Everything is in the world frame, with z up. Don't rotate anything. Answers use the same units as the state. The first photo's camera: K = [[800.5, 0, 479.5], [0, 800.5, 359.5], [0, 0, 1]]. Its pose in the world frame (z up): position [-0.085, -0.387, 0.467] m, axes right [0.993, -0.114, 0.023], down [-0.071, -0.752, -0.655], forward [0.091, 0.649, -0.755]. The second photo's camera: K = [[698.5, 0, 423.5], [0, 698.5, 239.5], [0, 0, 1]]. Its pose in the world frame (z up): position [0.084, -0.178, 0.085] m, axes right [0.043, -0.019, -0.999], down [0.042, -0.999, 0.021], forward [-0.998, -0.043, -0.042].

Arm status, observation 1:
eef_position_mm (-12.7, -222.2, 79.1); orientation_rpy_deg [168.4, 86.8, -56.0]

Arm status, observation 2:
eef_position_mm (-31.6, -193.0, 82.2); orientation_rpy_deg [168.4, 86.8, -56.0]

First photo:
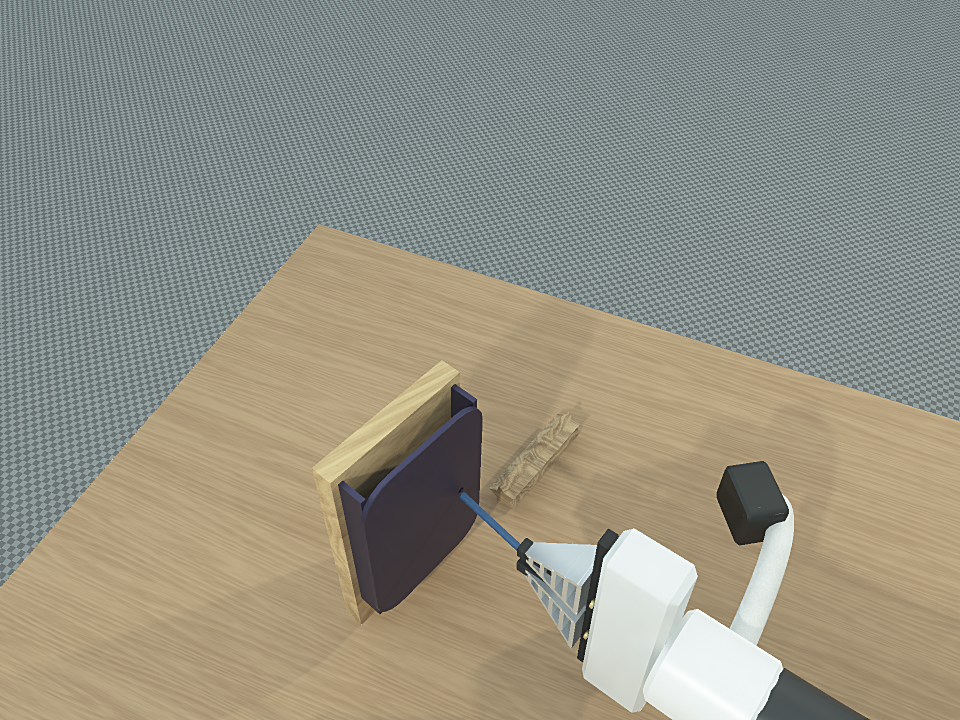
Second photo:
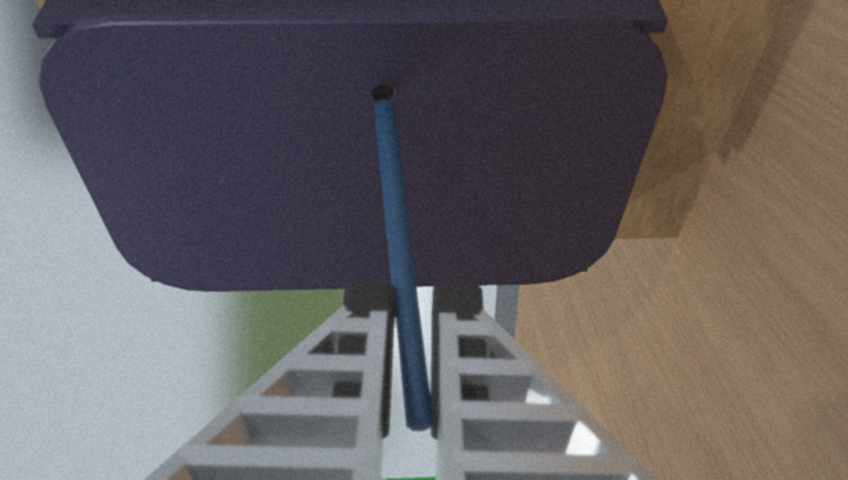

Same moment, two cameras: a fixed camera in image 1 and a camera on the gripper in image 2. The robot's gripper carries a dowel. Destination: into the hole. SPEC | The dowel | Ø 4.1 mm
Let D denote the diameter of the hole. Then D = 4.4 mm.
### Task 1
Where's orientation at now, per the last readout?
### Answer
[168.4, 86.8, -56.0]
